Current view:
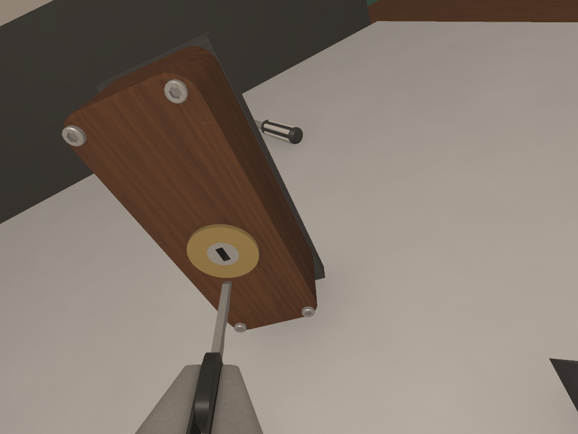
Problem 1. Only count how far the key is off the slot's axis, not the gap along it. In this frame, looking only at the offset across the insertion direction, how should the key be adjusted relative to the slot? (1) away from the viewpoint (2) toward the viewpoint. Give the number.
2

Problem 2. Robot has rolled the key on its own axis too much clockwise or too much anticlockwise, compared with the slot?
clockwise

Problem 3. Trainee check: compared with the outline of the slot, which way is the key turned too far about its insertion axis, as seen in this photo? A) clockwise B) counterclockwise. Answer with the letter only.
A

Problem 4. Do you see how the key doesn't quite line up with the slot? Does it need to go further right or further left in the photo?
It needs to go further left.

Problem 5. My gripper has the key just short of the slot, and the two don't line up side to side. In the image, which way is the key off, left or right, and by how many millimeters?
Right, 4.0 mm

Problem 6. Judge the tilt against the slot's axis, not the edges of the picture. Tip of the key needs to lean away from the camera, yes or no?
Yes

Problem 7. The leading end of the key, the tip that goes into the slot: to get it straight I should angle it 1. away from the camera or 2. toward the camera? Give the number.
1
